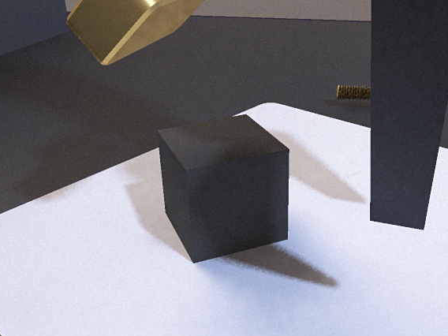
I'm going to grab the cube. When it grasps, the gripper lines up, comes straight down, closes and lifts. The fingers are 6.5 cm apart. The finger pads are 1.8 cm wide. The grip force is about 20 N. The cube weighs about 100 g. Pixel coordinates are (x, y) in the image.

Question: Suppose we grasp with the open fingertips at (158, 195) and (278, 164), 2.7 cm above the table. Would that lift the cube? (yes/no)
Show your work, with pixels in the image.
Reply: Way in: clear.
The fingers overlap it by 2.2 cm from their tips.
Width at the pads: 4.9 cm
Once gripped, the pads press on it head-on.
Weight: about 100 g
Center of mass: (221, 184), 0.1 cm horizontally from the middle of where it's gripped
The pads can hold that.
Answer: yes
